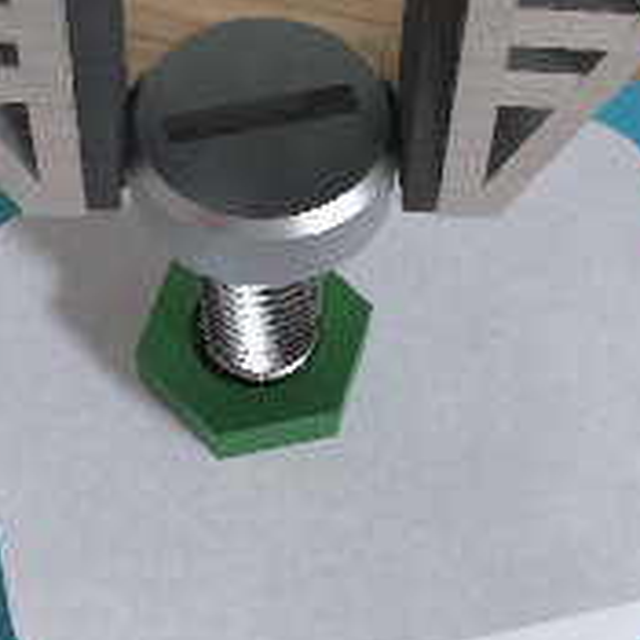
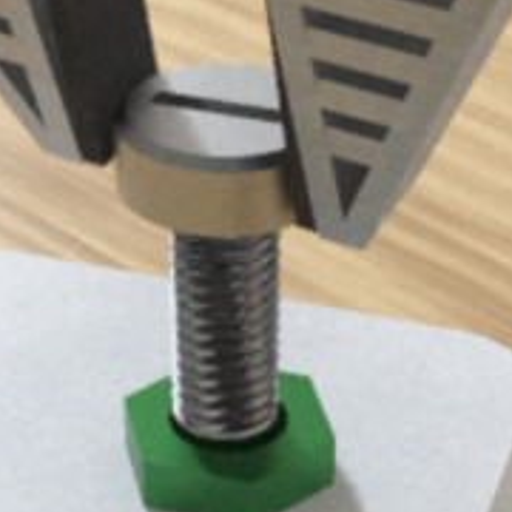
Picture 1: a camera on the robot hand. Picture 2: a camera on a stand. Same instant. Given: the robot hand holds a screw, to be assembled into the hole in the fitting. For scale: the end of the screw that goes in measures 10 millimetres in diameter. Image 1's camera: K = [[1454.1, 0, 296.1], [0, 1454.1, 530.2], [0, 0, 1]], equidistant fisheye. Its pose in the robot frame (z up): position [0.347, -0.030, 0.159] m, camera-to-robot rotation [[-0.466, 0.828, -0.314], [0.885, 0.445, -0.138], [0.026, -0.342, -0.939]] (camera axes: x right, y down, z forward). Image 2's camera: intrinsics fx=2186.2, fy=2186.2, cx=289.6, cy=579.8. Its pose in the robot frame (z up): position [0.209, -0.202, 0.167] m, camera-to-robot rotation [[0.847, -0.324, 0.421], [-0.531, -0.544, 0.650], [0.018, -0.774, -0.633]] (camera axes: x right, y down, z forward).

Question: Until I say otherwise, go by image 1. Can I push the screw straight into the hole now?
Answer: Not yet. Move the screw 1 mm left. Then guide it straight in.
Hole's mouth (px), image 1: (254,329)
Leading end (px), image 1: (260,331)
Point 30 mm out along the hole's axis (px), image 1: (254,123)
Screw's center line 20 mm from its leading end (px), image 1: (261,205)
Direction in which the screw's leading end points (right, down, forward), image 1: [-0.03, 0.34, 0.94]
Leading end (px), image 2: (225,413)
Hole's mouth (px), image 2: (228,417)
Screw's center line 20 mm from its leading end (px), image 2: (225,226)
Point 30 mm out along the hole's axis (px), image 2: (228,128)
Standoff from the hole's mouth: 0 mm
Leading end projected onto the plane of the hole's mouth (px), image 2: (225,414)
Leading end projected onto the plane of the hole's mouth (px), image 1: (260,332)
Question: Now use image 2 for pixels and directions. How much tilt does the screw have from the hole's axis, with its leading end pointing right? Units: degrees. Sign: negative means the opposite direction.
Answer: 0.0
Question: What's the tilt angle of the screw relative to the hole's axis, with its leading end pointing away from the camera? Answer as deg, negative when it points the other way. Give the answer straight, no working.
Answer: 0.0
